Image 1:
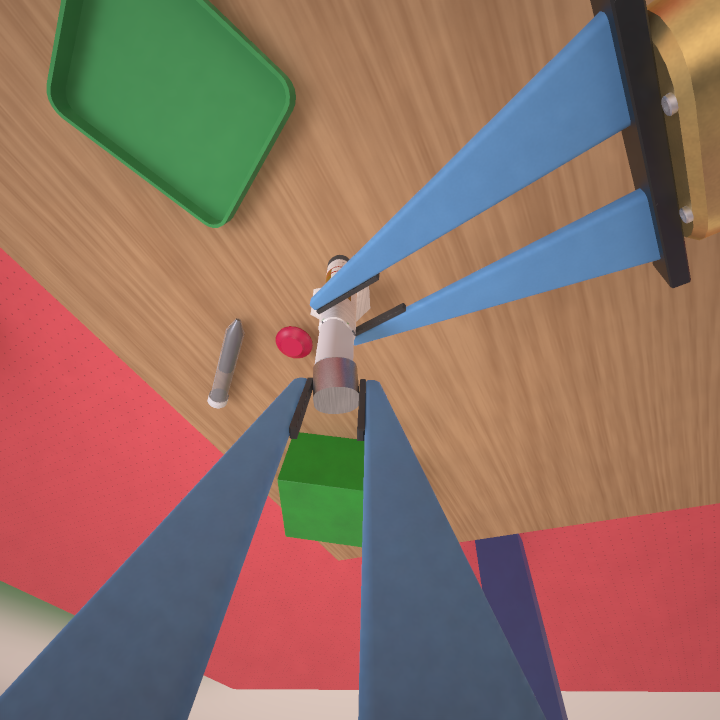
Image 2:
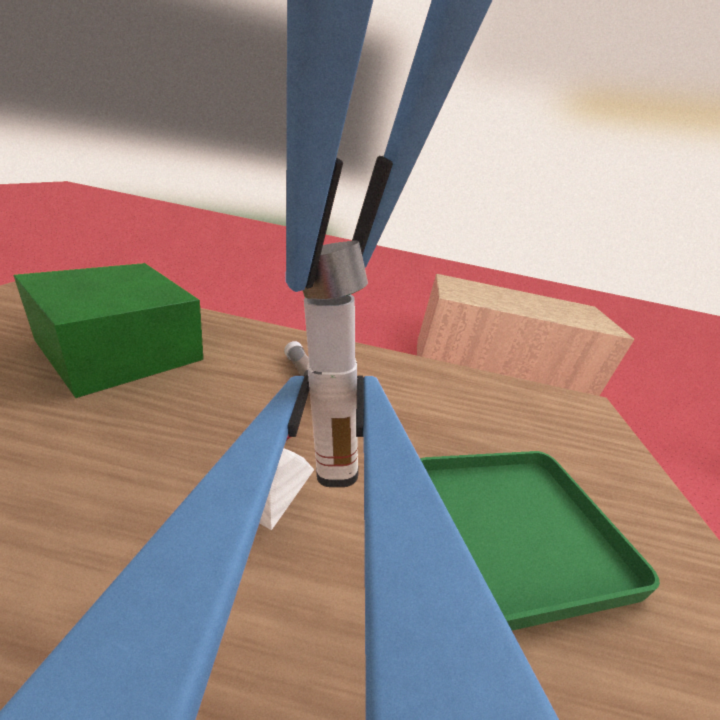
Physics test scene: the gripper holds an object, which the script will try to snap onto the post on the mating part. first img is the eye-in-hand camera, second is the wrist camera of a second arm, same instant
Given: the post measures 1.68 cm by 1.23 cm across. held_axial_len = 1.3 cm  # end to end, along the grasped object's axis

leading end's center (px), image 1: [335, 372]
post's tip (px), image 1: [333, 371]
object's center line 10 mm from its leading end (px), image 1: [336, 394]
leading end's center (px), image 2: [335, 289]
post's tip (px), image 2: [329, 298]
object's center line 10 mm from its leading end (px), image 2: [327, 258]
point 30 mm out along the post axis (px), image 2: [324, 200]
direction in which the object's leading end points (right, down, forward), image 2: [0.22, 0.87, 0.43]
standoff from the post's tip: 4.3 mm
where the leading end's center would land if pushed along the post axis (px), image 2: [336, 302]
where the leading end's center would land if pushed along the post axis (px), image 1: [335, 364]
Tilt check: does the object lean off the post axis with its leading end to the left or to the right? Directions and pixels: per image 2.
right
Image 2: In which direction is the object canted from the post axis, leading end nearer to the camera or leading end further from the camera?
nearer
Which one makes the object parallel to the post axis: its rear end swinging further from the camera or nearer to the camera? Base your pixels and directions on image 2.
nearer
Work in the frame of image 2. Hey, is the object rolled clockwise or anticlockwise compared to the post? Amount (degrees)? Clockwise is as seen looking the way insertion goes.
39.2 degrees clockwise
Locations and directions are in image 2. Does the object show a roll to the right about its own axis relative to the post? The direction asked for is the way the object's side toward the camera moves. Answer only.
no
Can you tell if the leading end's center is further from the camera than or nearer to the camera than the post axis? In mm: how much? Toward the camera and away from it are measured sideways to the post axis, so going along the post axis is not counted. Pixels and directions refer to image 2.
3.7 mm nearer
